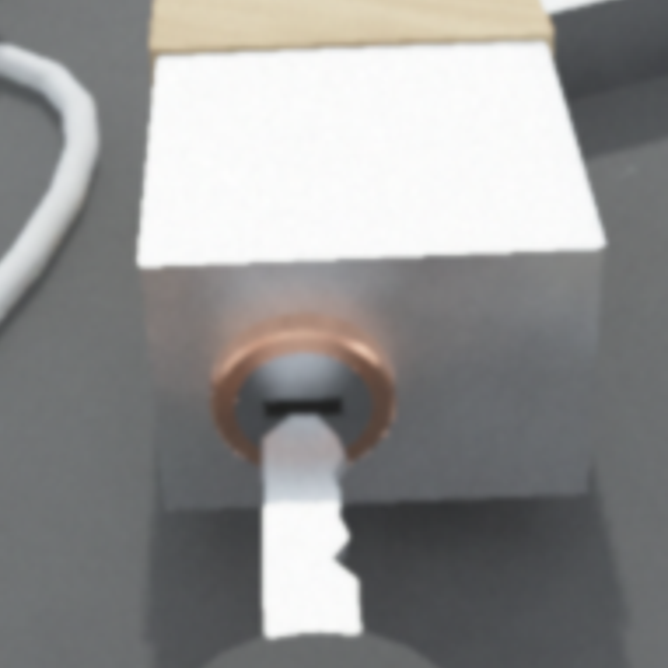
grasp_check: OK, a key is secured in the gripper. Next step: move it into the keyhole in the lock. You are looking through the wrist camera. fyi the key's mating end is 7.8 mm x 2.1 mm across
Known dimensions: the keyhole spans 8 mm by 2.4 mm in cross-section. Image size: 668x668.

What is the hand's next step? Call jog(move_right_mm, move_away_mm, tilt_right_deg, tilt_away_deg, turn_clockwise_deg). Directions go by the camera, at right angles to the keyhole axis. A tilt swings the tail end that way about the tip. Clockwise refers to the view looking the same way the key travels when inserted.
jog(0.0, 0.0, 0, 0, 0)
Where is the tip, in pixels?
(304,424)
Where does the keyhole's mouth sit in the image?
(303,407)
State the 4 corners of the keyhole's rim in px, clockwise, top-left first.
(262,399), (343,396), (343,414), (263,417)
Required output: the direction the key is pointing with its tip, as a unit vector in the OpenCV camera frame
[-0.02, -0.51, 0.86]
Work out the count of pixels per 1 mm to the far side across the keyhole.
7.7
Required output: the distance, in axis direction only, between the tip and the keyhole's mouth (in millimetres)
2.5 mm
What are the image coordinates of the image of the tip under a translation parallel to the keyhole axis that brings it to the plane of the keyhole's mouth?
(303,407)
